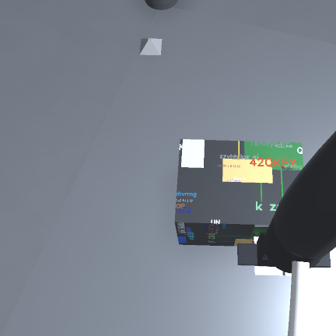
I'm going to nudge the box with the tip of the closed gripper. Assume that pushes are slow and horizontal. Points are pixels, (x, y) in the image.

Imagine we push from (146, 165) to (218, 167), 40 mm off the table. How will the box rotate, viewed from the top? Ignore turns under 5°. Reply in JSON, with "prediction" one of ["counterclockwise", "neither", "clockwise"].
{"prediction": "clockwise"}
